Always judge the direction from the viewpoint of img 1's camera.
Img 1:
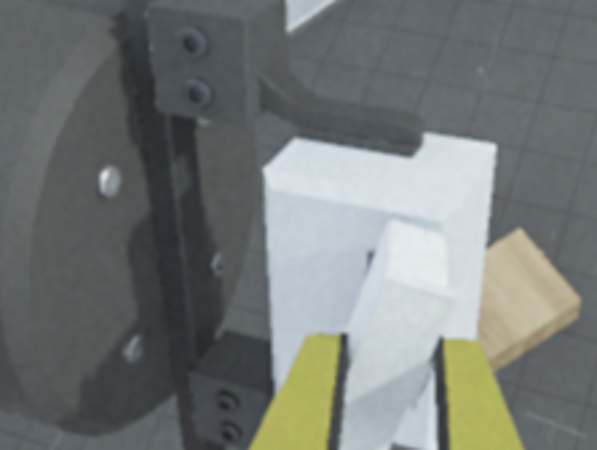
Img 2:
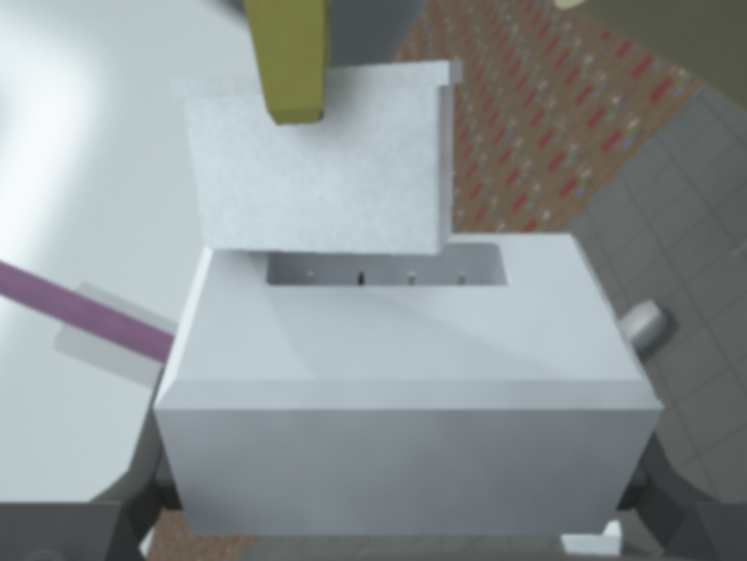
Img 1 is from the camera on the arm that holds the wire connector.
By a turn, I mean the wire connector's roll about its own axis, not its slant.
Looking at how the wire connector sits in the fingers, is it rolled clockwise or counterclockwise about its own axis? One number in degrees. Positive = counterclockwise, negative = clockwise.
-17
